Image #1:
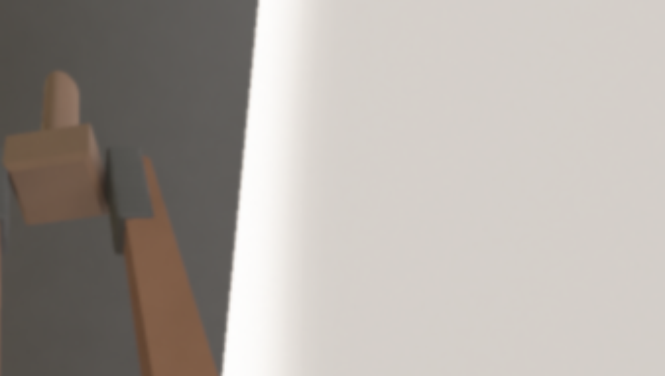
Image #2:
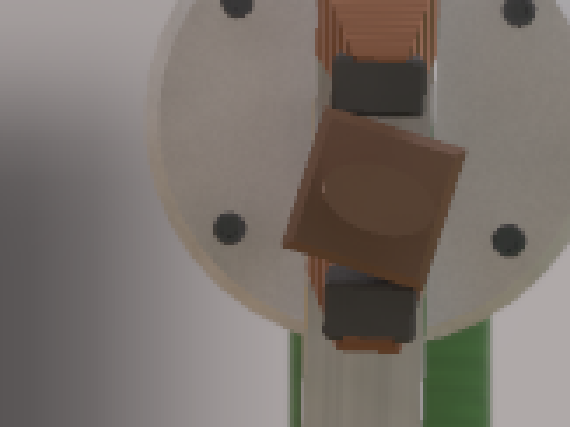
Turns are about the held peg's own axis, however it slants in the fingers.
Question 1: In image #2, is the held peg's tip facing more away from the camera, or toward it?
Toward
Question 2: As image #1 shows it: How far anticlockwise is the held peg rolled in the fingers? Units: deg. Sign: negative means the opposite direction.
15.1
